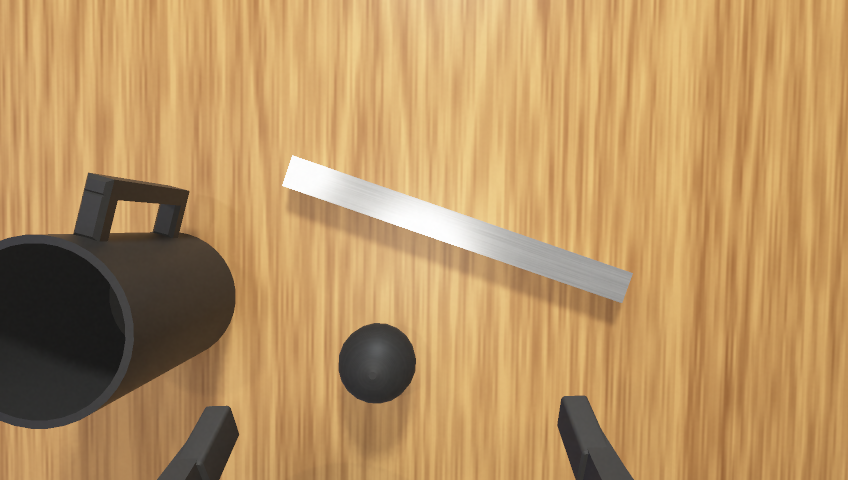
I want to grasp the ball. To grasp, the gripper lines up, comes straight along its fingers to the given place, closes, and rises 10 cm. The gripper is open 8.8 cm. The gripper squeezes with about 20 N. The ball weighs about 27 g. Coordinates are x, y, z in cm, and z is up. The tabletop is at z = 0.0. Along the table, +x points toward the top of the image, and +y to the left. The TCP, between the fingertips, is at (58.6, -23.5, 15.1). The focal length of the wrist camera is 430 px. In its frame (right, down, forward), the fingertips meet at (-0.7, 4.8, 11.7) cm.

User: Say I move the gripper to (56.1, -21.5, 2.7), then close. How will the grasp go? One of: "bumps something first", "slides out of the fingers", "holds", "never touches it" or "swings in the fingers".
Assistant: holds
